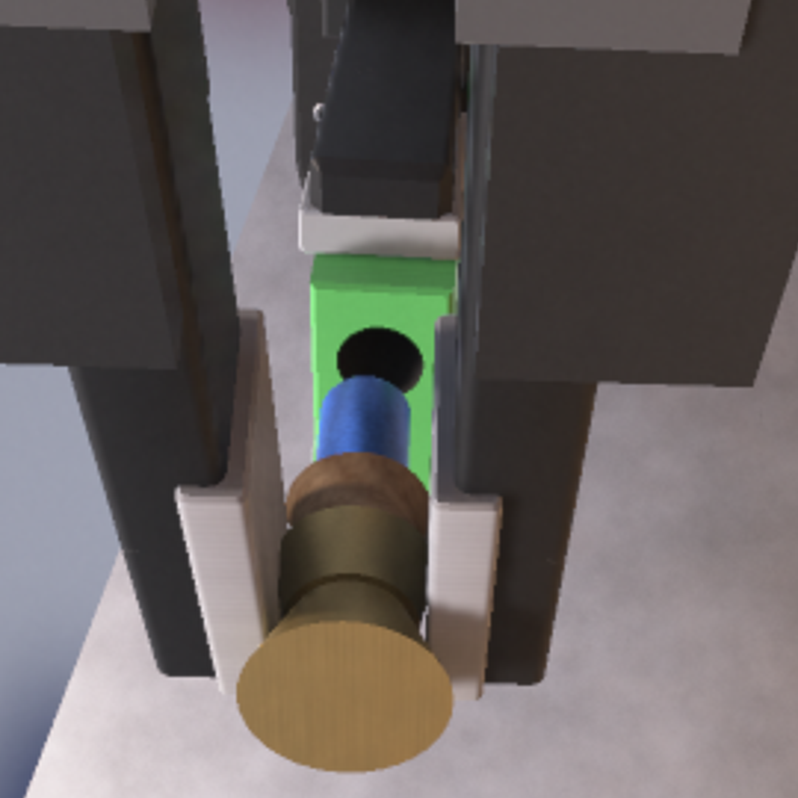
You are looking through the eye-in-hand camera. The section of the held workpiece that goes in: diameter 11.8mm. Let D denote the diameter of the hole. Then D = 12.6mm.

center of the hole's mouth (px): (380, 363)
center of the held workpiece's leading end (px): (366, 411)
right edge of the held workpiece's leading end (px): (408, 416)
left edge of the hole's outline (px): (336, 357)
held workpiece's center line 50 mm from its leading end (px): (346, 683)
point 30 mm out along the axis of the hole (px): (362, 496)
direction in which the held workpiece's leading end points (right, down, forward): [-0.01, -0.67, 0.74]
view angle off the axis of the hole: 35°
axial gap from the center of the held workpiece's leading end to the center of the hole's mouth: 21.9 mm
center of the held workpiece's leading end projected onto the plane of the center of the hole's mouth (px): (379, 318)
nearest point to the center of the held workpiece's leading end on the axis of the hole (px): (367, 457)
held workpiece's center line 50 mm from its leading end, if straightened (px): (328, 688)
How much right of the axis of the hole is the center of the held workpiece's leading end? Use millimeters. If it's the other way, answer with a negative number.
-1.0
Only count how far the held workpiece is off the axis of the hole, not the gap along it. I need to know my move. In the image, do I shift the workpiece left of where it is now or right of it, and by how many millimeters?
Right of it, 1.0 mm
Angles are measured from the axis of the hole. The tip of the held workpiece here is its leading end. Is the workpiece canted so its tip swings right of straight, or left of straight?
Left
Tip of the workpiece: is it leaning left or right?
Left.
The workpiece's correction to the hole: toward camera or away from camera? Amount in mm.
Away from camera, 7.6 mm.
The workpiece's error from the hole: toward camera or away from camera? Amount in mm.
Toward camera, 7.6 mm.
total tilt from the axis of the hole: 2°
